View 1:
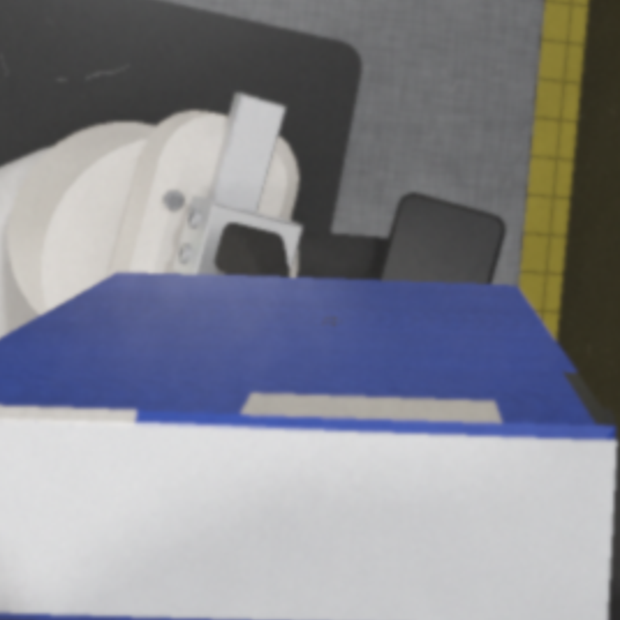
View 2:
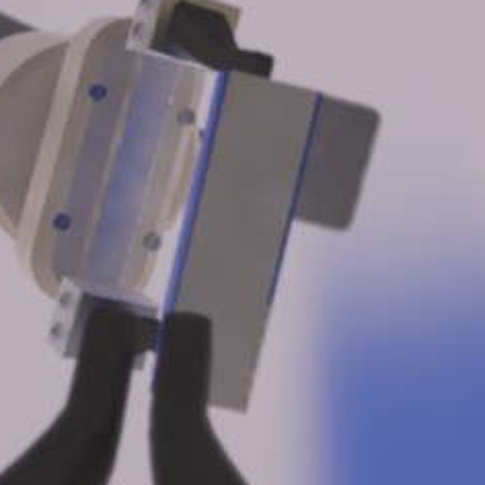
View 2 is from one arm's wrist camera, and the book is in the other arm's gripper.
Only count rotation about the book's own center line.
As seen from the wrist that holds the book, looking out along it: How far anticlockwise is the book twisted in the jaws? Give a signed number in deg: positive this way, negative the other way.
-2.2

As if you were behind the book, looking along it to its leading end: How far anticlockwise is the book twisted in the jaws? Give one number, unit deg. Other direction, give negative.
-2.2

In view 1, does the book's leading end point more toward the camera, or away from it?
away

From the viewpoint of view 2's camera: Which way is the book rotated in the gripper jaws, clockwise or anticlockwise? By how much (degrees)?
2.2° anticlockwise

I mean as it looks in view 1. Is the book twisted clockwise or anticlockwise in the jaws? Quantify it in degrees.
2.2° clockwise
